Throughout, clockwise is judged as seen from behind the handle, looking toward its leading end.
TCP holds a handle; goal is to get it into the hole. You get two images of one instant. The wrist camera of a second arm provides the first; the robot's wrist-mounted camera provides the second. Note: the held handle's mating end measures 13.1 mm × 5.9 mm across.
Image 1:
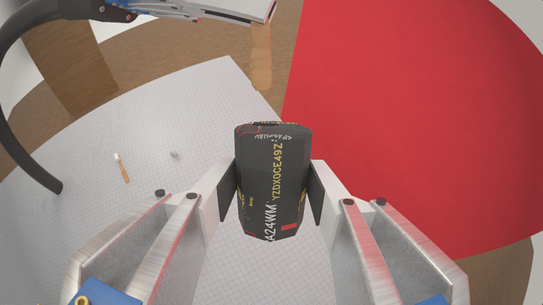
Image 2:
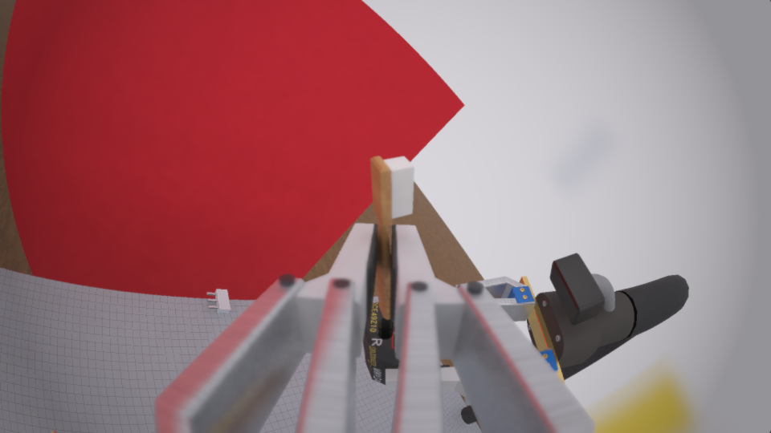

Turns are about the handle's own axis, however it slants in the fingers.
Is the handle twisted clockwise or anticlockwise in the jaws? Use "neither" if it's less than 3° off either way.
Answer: Anticlockwise
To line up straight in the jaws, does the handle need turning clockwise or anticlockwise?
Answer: Clockwise
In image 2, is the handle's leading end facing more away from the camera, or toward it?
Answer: Away
